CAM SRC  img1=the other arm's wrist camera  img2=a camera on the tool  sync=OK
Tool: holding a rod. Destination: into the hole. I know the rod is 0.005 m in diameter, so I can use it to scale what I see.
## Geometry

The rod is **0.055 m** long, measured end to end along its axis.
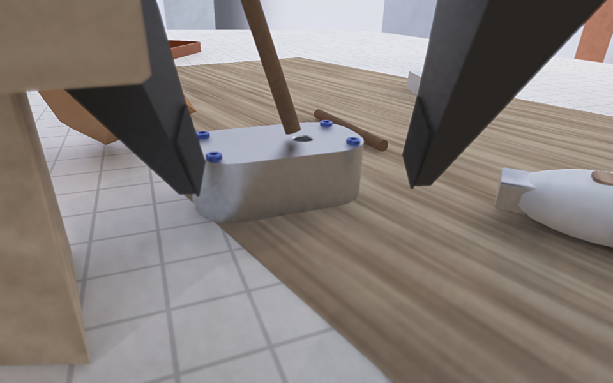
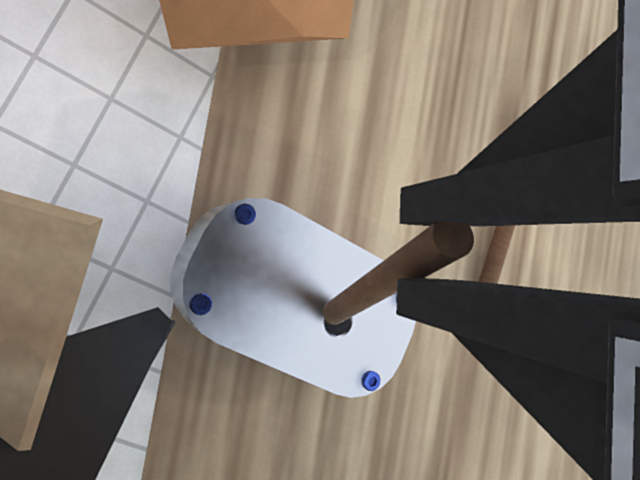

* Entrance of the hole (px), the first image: (303, 138)
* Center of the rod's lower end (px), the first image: (293, 131)
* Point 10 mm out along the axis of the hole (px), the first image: (303, 105)
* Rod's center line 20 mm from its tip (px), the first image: (271, 65)
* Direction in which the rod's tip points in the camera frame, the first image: [0.30, 0.88, 0.36]
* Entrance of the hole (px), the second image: (338, 321)
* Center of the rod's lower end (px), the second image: (334, 312)
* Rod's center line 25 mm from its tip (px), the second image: (371, 288)
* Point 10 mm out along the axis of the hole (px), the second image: (360, 328)
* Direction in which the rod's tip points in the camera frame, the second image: [-0.22, 0.28, 0.94]
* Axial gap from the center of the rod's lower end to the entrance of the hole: 0.002 m
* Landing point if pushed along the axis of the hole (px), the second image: (330, 311)
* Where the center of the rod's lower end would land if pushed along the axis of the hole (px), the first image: (293, 138)
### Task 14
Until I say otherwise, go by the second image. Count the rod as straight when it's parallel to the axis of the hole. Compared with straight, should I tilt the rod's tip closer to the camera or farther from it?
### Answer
Closer to the camera.
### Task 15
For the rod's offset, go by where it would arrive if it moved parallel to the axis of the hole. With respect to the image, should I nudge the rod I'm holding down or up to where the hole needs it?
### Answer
down
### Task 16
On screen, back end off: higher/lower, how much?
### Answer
Higher, 12.1°
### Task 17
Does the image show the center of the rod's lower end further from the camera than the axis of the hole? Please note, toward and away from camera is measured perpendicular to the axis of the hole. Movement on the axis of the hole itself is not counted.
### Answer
No
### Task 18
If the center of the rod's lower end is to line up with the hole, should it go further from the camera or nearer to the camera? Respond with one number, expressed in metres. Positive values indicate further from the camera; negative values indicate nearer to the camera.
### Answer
0.002
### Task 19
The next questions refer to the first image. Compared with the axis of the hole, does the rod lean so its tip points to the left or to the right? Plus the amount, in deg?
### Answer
18.6 degrees right
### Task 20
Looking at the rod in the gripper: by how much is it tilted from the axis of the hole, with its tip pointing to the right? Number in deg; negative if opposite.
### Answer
18.6
